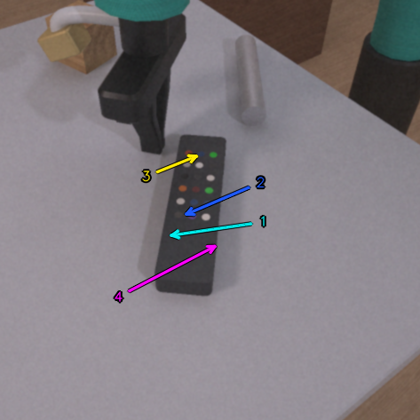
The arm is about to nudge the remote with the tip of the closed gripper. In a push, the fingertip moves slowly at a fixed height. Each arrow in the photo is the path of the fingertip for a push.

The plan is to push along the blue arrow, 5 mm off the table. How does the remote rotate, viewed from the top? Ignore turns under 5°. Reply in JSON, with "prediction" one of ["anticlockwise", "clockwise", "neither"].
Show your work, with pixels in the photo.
The push goes from [248, 187] to [186, 214].
In the photo, it goes mostly left.
The center of mass is at [194, 206].
The push's line passes through the center of mass.
Pushing left, through the center of mass, slides it with almost no turn.
Answer: {"prediction": "neither"}
